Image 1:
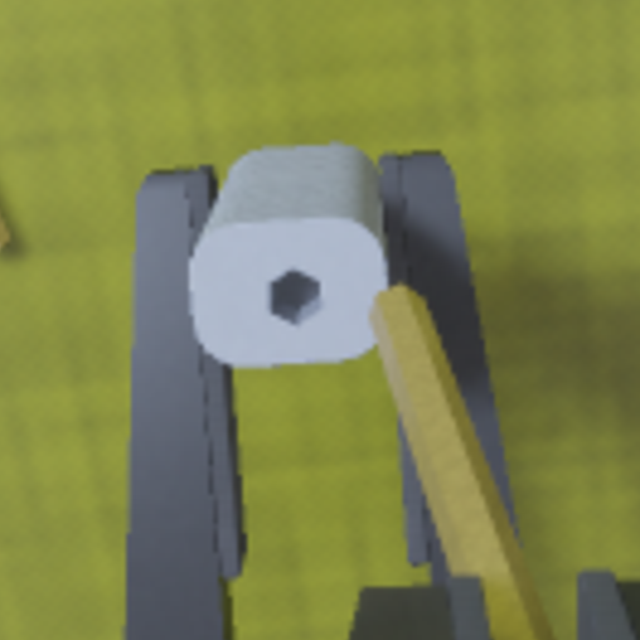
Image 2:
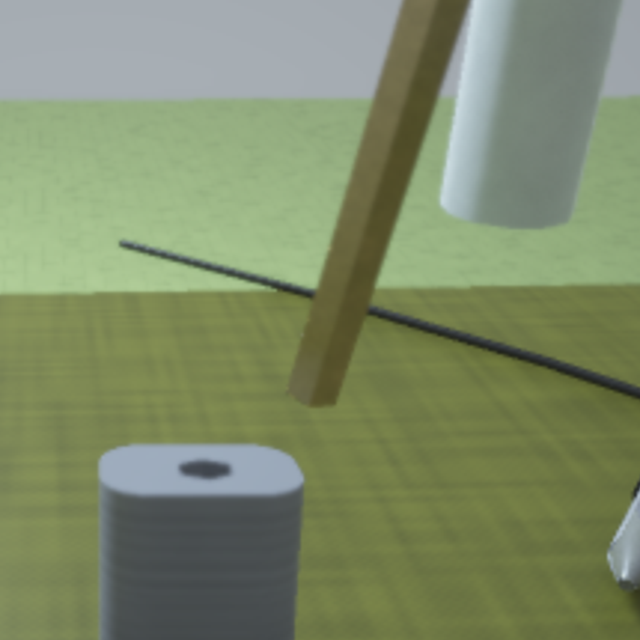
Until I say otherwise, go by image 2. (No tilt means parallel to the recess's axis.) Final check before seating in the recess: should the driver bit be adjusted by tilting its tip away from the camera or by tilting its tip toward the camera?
It should be adjusted by tilting its tip 15° toward the camera.

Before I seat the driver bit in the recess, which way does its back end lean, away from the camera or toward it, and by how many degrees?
Toward the camera, by 15 degrees.

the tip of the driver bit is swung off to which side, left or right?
left

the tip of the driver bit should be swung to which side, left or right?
right

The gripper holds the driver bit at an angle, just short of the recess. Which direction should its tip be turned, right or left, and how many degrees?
Right, 11 degrees

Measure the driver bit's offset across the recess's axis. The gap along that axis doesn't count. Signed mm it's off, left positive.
-8.7 mm

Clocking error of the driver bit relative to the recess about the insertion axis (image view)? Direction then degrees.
CW 16 deg

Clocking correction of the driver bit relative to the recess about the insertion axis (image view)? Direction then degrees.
CCW 16 deg

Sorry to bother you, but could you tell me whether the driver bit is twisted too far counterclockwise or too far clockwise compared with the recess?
Clockwise

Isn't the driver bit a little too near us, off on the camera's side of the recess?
No

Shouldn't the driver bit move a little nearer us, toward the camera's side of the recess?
Yes
